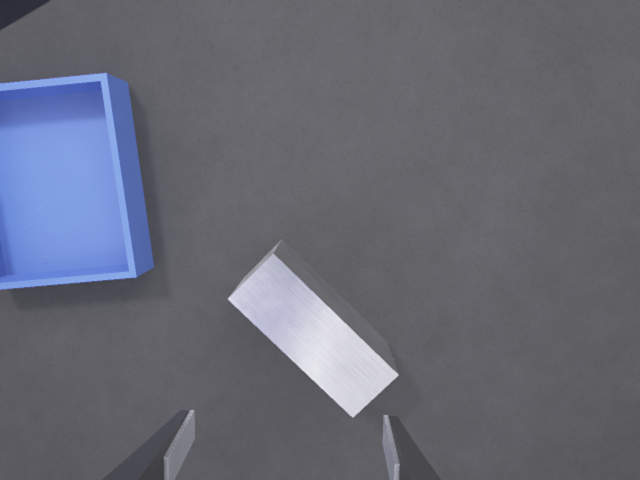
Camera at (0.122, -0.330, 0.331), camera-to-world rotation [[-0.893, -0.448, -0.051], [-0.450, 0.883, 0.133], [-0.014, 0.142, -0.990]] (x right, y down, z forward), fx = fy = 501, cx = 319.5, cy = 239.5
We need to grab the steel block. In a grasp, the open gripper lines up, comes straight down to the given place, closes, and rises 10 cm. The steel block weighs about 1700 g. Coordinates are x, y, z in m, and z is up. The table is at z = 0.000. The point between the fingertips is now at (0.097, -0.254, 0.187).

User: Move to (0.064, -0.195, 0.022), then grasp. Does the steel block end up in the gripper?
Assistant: No.

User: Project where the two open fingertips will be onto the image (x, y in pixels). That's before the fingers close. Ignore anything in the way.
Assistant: (268, 394) and (357, 396)

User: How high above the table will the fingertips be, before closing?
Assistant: 0.022 m

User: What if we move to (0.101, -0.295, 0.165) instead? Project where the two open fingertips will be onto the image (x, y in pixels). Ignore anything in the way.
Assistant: (250, 286) and (421, 291)

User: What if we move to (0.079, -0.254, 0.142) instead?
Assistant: (264, 386) and (410, 390)
